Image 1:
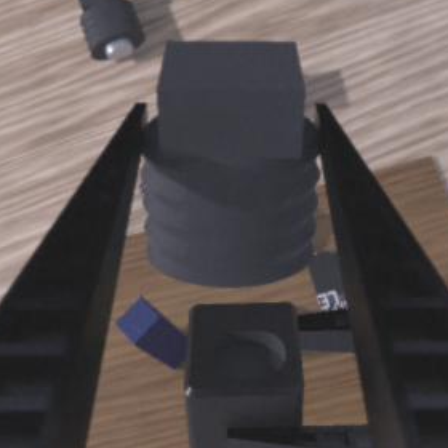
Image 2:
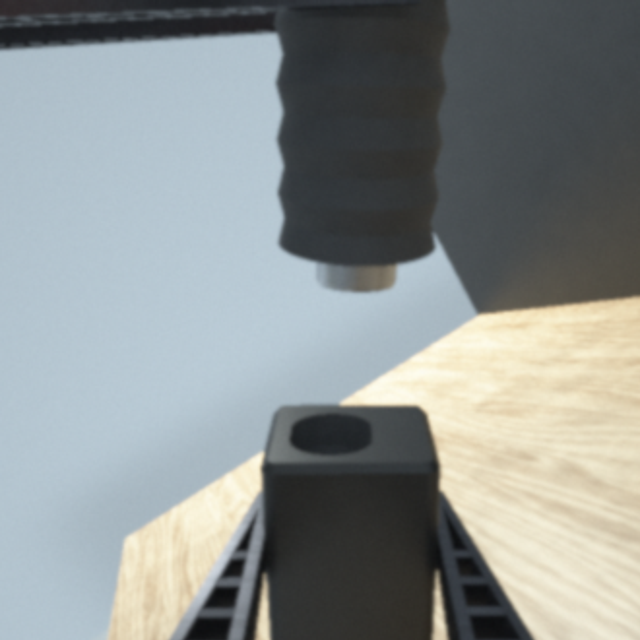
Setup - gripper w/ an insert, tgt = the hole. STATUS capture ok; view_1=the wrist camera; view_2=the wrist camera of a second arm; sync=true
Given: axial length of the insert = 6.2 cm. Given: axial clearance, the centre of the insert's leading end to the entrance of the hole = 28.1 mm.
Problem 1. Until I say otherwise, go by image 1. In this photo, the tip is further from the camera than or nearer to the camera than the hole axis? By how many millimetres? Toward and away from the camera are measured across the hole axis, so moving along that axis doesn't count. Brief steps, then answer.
Image 1: tip at (230, 268), hole at (247, 353)
Image 2: tip at (355, 279), hole at (331, 433)
Let g be the gap along the axis, d the offset away from image 1's camera, and s the offset to the right in image 1
s ≈ -4.1 mm
In image 1 it looks 21.2 mm out along the axis: 0.62 g + 0.78 d + 0.01 s = 21.2
In image 2 it looks 27.7 mm out along the axis: 0.93 g - 0.37 s = 27.7
Solving: g = 28.2 mm, d = 4.9 mm
Answer: further, 4.9 mm
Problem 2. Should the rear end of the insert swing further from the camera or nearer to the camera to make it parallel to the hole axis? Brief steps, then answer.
If it were straight, the insert would be seen about 45° from end-on
It's seen about 46° from end-on
Its rear end leans 46 - 45 = 1° further from the camera, so its tip points nearer to the camera
Answer: nearer
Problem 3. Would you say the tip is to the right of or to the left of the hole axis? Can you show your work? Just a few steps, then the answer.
Tip at (230, 268), hole at (247, 353)
Gap along the axis ≈ 28.1 mm
Pushed straight in, it lands at (232, 339)
Its miss has a component of 14.3 px to the left
Scale that way ≈ 3.48 px/mm
Offset = 14.3 / 3.48 = 4.1 mm
Answer: left
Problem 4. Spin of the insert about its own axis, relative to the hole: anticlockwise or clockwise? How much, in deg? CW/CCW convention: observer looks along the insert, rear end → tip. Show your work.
Across its tip, its midline runs from (194, 268) to (266, 268)
Matched to the hole, that would run from (194, 268) to (266, 268)
So it's rolled about 0°
Answer: 0°
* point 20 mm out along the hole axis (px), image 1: (246, 303)
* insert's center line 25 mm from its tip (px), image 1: (230, 193)
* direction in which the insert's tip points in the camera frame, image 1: [-0.01, 0.89, 0.45]
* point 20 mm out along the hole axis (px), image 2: (329, 329)
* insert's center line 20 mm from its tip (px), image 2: (358, 162)
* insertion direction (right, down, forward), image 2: [0.00, 0.92, 0.39]
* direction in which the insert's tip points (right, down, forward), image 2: [-0.03, 0.91, 0.42]
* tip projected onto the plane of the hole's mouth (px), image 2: (356, 425)
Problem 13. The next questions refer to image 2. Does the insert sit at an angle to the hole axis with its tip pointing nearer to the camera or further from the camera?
further
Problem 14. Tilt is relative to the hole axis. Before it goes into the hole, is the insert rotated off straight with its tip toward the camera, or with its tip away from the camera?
It's rotated with its tip away from the camera.
